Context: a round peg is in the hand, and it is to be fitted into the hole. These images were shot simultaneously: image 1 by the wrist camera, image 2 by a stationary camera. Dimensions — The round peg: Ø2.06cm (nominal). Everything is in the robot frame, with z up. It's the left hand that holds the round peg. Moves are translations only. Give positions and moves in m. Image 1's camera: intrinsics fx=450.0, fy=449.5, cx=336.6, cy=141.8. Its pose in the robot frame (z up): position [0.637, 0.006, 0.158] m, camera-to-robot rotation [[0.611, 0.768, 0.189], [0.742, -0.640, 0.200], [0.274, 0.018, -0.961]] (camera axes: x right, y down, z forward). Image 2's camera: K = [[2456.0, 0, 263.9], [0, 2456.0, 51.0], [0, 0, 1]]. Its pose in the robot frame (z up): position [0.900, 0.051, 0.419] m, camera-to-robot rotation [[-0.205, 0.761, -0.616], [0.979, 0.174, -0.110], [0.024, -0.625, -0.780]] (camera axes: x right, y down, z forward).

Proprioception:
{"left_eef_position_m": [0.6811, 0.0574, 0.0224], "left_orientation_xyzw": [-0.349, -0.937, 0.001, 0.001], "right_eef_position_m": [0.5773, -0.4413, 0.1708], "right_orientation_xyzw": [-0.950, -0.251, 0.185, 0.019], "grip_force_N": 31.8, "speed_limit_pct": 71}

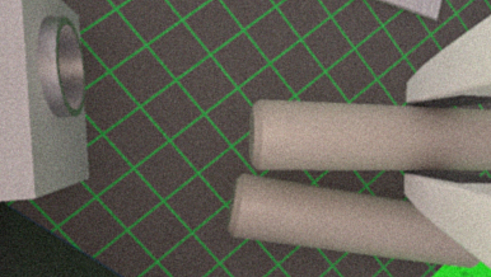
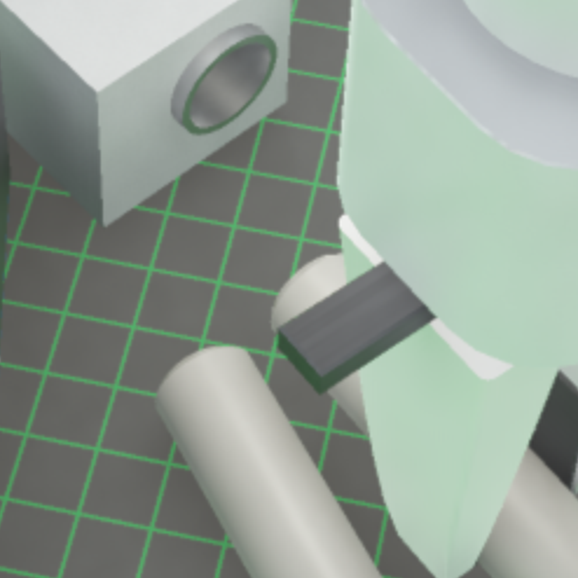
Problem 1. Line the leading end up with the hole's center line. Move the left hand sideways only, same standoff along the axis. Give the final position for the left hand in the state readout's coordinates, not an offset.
[0.6655, 0.0690, 0.0251]
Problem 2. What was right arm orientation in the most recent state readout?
[-0.950, -0.251, 0.185, 0.019]
